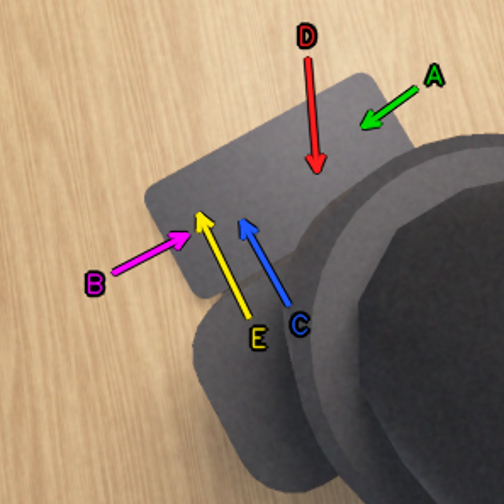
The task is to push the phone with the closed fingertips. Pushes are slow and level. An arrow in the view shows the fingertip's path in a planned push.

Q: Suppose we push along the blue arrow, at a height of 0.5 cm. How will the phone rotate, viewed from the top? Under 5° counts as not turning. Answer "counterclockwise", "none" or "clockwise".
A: clockwise
